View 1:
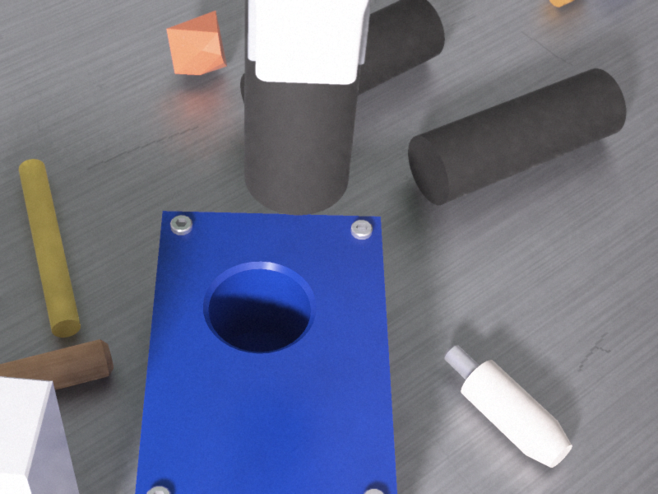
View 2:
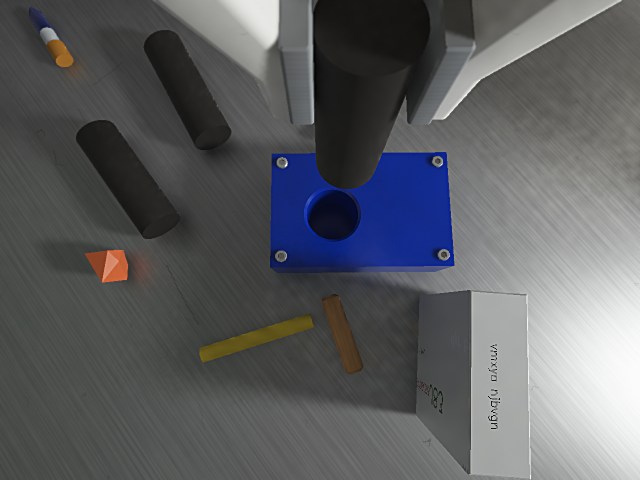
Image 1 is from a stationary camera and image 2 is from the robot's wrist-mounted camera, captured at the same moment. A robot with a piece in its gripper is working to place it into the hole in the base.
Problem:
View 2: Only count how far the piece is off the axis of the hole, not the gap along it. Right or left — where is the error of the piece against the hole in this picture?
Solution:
Right
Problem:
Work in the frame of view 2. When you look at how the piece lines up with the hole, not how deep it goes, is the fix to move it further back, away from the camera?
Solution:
No
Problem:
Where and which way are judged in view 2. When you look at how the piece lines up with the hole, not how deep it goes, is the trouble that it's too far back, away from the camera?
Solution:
Yes
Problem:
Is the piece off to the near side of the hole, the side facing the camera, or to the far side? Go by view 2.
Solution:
far
